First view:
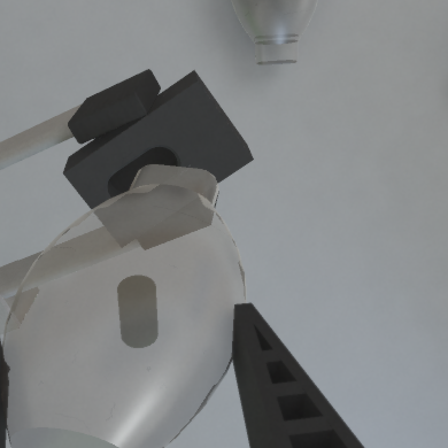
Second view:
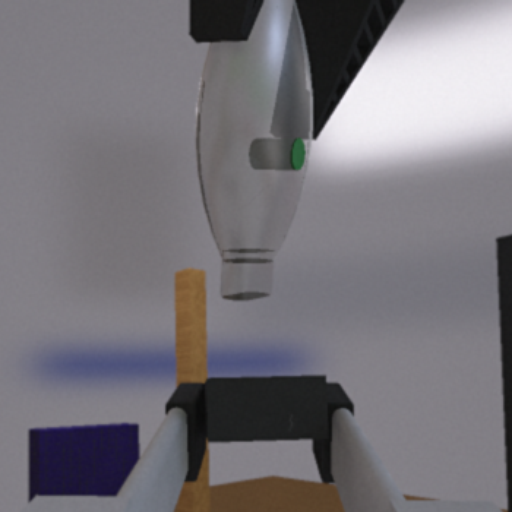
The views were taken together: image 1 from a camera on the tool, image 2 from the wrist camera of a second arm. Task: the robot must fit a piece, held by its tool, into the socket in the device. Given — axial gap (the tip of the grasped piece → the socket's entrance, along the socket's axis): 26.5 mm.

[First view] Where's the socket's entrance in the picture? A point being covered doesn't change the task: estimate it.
[142, 176]

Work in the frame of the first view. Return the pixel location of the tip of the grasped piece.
[177, 181]

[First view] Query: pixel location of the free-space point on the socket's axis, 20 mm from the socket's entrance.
[141, 201]

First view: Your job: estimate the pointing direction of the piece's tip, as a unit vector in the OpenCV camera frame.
[0.21, -0.47, 0.86]

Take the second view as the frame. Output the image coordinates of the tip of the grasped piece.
[246, 296]

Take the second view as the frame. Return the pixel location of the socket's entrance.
[257, 379]

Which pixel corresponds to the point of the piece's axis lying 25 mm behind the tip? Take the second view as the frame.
[252, 212]

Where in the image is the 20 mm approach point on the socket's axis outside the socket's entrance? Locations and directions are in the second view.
[255, 309]

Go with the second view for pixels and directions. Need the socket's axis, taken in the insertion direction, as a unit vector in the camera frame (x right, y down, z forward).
[0.03, 1.00, -0.06]

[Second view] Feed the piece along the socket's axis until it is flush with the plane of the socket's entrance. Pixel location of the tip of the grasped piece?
[249, 381]

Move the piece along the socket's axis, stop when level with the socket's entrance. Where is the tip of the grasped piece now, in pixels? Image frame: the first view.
[174, 150]

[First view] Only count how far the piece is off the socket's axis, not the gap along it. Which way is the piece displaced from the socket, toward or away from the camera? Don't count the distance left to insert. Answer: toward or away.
toward

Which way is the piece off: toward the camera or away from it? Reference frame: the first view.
Toward the camera, 7.9 mm.

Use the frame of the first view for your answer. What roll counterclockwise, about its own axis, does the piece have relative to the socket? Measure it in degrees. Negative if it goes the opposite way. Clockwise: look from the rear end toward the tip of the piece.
-35.0

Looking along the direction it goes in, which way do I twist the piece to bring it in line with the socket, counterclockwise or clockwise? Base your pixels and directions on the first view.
Twist it 35.0° counterclockwise.

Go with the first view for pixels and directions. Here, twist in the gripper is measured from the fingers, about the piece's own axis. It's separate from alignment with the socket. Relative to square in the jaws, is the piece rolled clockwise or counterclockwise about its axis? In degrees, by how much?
0.5° counterclockwise

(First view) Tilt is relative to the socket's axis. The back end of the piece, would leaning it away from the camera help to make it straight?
No

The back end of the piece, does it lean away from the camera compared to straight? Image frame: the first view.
Yes

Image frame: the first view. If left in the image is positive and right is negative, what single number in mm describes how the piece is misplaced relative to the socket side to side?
-9.9 mm

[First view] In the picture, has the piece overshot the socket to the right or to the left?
It has overshot to the right.

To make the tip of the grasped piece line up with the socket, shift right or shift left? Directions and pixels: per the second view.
right

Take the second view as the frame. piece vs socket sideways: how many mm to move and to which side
2.4 mm, right
